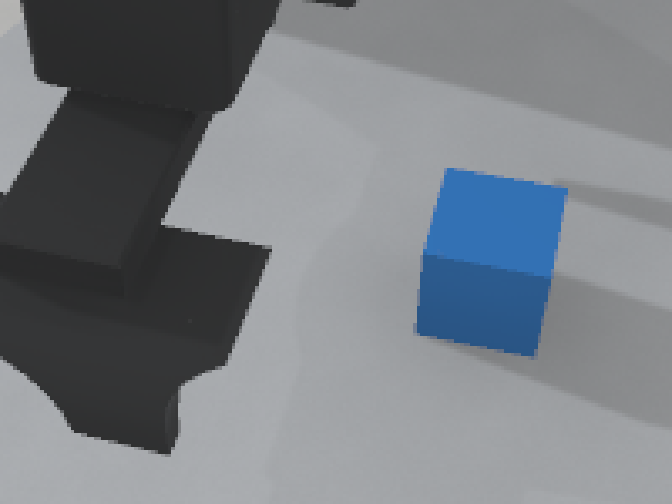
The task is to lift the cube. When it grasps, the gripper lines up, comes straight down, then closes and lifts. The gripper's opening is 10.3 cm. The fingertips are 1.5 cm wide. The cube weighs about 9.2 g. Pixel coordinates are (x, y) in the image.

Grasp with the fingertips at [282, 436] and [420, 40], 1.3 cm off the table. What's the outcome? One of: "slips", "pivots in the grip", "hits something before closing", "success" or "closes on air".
closes on air
